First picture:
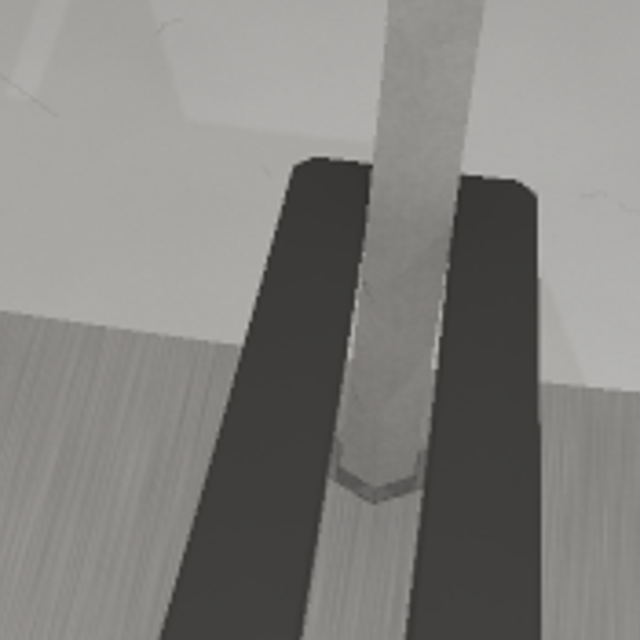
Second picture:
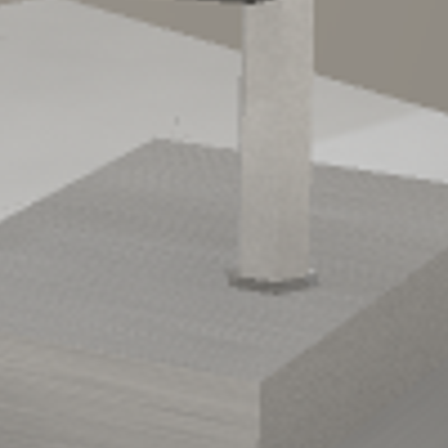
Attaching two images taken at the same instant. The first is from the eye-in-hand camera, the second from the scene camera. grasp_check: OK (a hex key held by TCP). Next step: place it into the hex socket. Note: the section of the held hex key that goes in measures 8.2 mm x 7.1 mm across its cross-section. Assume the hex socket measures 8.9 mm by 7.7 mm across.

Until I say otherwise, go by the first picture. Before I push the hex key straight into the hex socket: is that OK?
Yes. It's lined up and straight, so push it straight in.
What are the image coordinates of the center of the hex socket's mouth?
(378, 460)
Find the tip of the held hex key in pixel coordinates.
(378, 457)
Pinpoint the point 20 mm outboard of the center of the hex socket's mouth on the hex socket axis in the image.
(396, 326)
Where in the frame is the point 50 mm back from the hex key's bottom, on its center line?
(428, 73)
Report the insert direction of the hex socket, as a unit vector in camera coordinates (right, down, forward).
[-0.02, 0.82, 0.57]
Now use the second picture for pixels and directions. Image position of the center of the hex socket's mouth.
(272, 278)
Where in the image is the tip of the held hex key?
(272, 274)
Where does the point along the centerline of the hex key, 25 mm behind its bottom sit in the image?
(277, 46)
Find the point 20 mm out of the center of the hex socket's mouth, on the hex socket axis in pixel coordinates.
(276, 97)
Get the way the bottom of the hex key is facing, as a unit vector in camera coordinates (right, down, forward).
[0.02, 0.96, 0.29]
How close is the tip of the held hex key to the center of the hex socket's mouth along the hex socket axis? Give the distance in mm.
0.4 mm
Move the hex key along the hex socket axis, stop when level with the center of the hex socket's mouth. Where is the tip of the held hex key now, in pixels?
(272, 278)
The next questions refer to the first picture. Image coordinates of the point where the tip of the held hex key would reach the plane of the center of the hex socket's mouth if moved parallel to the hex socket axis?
(378, 460)
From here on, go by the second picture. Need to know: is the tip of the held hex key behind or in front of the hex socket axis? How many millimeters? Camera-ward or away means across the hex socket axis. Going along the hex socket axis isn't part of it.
0.0 mm
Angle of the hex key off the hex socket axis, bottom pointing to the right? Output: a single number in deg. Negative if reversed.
0
